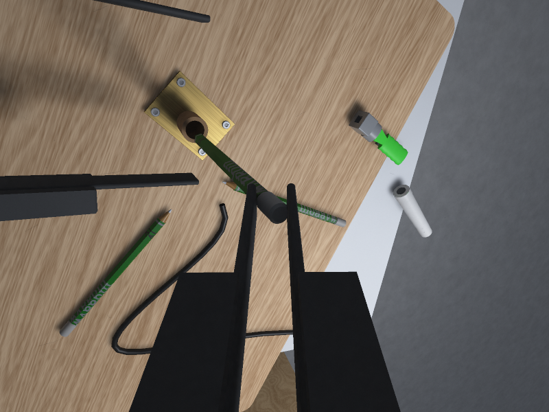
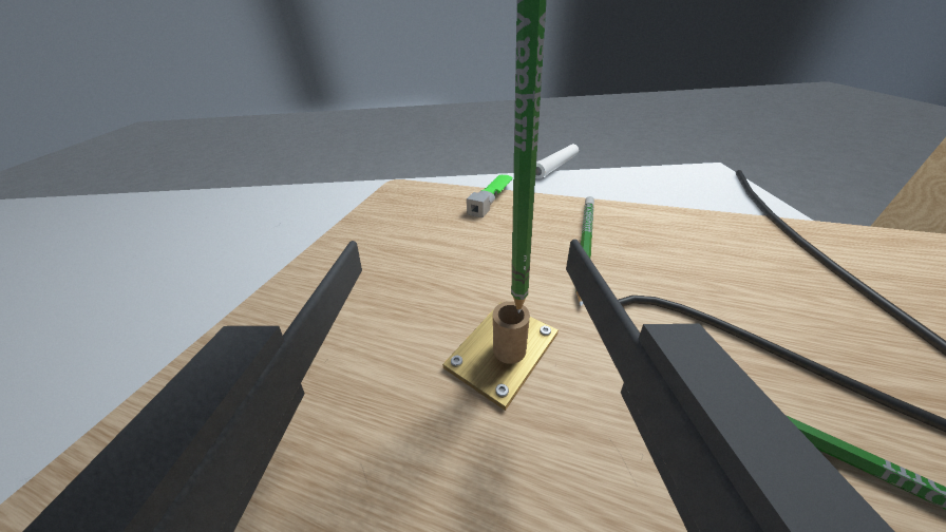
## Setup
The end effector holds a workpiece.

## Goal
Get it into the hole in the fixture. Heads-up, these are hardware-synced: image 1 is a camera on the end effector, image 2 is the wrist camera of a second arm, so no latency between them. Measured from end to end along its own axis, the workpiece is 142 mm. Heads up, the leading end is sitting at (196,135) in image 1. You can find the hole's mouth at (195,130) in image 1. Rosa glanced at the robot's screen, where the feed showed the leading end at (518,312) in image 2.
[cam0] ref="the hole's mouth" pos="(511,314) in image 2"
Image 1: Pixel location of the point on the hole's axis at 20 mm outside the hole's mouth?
(200,136)
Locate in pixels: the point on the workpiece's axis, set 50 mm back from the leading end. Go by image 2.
(522,225)
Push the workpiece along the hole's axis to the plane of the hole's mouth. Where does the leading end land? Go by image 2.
(518,312)
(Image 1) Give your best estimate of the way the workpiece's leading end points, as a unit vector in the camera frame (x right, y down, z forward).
[-0.40, -0.37, 0.84]
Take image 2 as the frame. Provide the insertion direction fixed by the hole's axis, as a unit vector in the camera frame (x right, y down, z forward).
[0.05, 0.78, 0.62]
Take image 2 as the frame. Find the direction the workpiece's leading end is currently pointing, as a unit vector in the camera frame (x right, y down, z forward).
[0.07, 0.80, 0.59]
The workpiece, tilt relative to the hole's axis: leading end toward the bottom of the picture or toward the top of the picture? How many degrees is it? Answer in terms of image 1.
0°
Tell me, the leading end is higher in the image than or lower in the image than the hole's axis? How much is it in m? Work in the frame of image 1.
lower, 0.0040 m
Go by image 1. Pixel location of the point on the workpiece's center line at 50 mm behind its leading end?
(214,152)
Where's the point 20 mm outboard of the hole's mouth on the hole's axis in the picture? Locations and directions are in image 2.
(512,284)
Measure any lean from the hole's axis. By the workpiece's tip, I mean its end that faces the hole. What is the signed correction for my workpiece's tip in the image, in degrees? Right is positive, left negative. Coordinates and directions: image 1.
2°
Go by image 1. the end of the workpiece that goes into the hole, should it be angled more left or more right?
right
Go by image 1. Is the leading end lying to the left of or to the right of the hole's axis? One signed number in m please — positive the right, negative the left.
0.0003
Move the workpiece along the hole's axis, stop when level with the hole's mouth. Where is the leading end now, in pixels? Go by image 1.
(196,135)
